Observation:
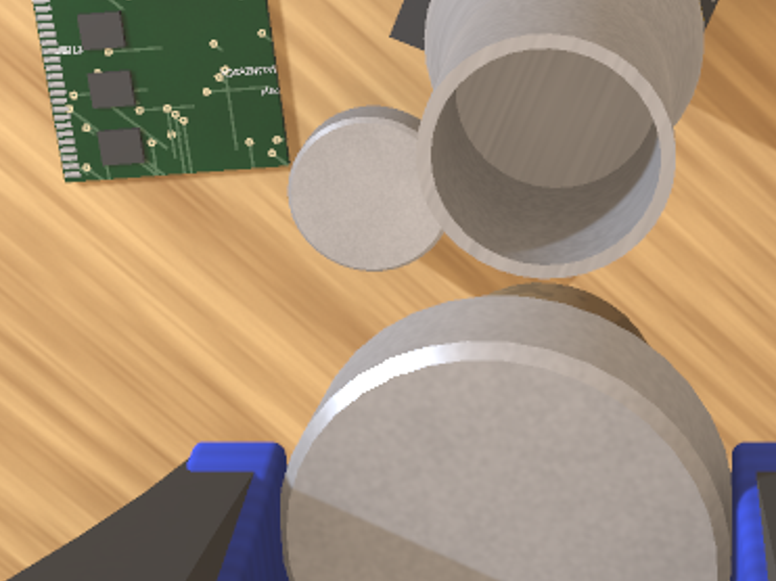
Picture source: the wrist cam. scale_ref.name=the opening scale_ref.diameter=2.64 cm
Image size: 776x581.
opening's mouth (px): (545, 158)
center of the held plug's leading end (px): (547, 386)
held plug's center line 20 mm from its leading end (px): (507, 524)
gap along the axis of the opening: 30.3 mm
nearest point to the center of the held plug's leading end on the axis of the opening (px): (526, 280)
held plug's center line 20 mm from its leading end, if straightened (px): (532, 520)
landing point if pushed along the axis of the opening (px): (562, 246)

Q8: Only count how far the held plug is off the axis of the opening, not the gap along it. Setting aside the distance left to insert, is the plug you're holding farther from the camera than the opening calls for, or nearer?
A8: Farther

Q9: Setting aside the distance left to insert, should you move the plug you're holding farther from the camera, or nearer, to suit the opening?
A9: Nearer

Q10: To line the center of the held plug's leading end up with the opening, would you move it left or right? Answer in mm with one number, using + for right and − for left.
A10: -3.3

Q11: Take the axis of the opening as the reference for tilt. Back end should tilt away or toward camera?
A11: toward

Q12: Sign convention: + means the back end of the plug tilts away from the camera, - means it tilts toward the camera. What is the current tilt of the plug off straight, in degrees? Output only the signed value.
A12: +2

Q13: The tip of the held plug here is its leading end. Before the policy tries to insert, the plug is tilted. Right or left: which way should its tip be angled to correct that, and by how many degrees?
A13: Left, 6 degrees

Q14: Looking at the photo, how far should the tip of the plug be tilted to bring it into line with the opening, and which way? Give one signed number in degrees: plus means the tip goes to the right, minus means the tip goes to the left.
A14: -6°
